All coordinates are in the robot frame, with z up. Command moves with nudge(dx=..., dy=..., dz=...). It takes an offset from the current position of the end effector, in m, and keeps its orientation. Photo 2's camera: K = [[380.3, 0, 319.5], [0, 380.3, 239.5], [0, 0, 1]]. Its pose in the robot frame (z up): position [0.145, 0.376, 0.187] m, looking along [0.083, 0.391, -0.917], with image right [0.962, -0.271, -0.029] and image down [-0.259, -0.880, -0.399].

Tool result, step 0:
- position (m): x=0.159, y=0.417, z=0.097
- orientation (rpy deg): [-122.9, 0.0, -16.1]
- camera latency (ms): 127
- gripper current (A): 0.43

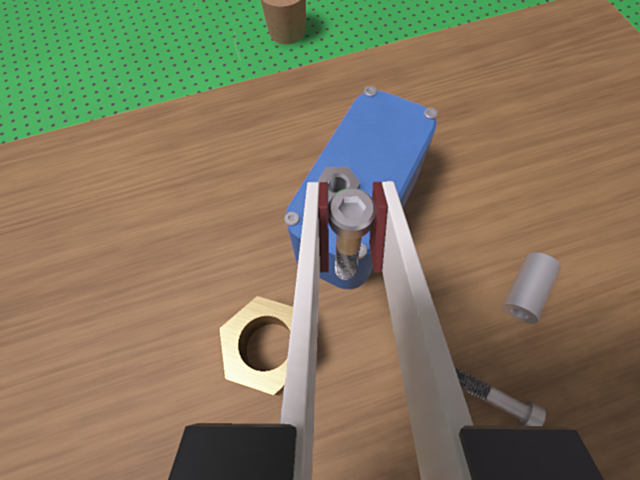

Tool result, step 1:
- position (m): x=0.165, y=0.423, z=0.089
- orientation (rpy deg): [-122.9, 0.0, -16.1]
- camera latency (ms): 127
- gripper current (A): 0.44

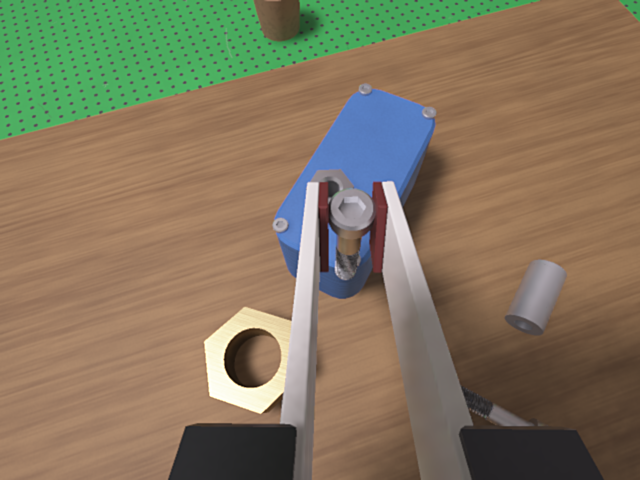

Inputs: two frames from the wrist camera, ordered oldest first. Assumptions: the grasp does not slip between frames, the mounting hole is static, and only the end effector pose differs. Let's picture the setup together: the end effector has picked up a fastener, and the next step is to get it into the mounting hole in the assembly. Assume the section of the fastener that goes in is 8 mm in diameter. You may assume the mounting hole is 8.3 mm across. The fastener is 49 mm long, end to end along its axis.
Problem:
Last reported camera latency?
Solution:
127 ms

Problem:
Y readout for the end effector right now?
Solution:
0.423
